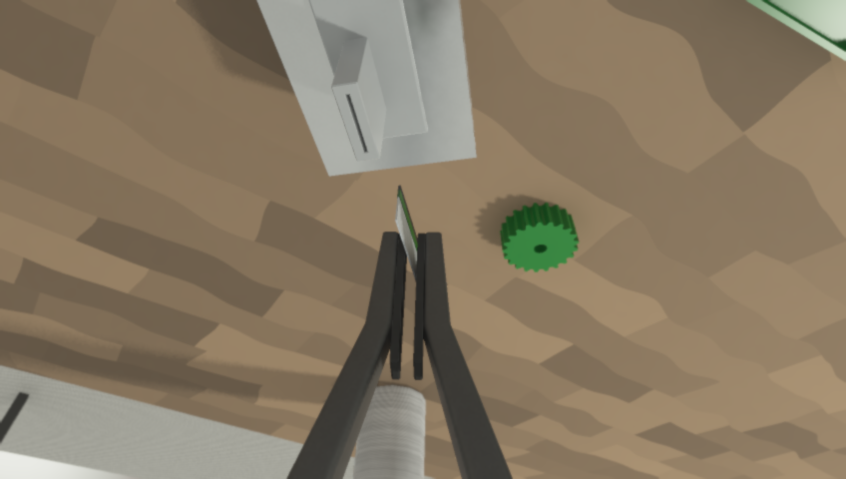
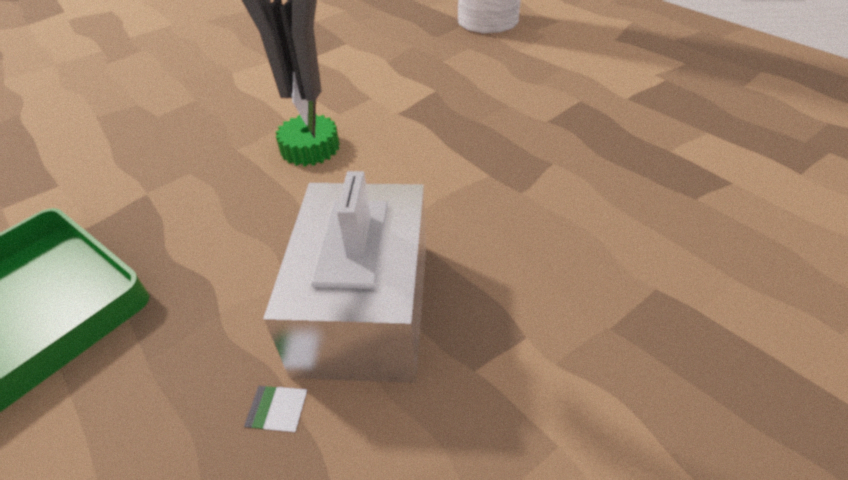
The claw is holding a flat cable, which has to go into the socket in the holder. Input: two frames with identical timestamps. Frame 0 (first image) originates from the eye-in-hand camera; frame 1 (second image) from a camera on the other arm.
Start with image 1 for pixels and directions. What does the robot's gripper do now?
Swing the flat cable's back end 21° away from the camera, pivoting on its leading end. Twist it 6° clockwise, as seen from its back end. Shift the flat cable 2.03 cm left and 1.11 cm toward the camera. Then push it straight in.
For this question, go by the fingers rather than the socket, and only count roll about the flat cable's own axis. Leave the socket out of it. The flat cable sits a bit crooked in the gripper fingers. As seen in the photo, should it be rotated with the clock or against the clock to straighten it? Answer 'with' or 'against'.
with
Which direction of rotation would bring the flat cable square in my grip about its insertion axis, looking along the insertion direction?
Clockwise
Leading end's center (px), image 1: (409, 217)
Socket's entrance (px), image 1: (356, 125)
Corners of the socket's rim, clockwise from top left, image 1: (345, 95), (349, 94), (367, 152), (364, 152)
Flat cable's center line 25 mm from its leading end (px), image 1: (408, 255)
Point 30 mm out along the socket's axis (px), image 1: (345, 184)
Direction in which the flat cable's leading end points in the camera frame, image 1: [-0.01, -0.44, 0.90]
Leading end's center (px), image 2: (315, 118)
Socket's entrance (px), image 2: (350, 190)
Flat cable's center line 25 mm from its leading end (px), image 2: (294, 82)
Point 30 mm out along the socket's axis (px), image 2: (341, 138)
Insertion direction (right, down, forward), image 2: [0.03, 0.71, 0.70]
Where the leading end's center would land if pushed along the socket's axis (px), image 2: (325, 167)
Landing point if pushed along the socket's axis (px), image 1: (412, 160)
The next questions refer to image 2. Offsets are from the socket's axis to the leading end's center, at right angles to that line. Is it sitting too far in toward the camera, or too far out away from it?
Too far out away from it
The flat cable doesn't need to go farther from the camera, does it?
No, it doesn't.
